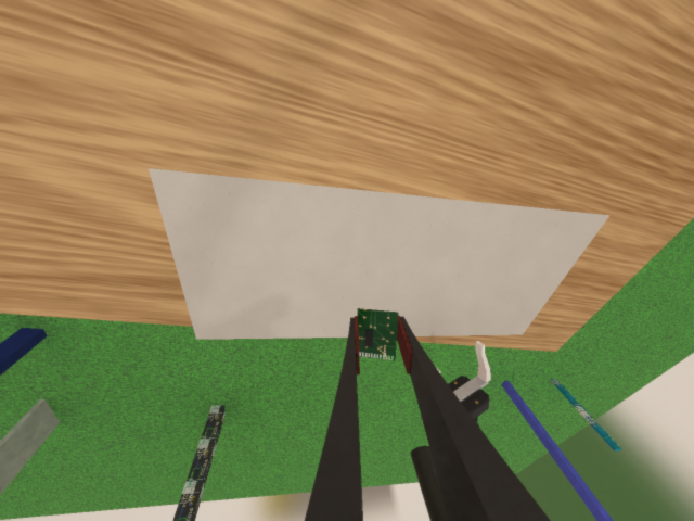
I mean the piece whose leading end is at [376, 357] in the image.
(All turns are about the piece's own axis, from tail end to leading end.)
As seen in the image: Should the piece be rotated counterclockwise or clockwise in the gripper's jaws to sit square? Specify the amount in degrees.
Counterclockwise, 11 degrees
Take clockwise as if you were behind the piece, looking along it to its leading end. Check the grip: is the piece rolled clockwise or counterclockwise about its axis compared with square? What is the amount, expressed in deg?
Clockwise, 11 degrees
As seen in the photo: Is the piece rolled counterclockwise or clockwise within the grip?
Clockwise
